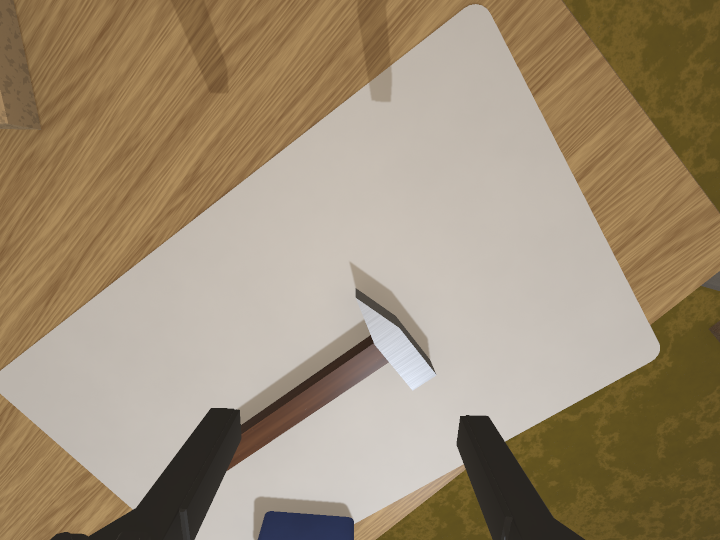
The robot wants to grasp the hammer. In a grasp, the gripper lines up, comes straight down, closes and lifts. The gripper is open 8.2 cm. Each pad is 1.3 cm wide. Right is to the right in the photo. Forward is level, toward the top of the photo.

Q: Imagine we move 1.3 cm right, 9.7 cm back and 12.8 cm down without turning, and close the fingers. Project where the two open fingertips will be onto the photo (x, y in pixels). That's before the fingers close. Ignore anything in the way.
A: (321, 411) and (417, 414)

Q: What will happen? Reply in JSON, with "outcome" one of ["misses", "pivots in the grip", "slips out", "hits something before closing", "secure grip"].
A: {"outcome": "hits something before closing"}

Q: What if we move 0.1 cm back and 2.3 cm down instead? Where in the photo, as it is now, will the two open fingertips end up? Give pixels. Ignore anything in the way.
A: (259, 388) and (442, 393)

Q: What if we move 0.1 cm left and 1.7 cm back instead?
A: (241, 459) and (450, 465)
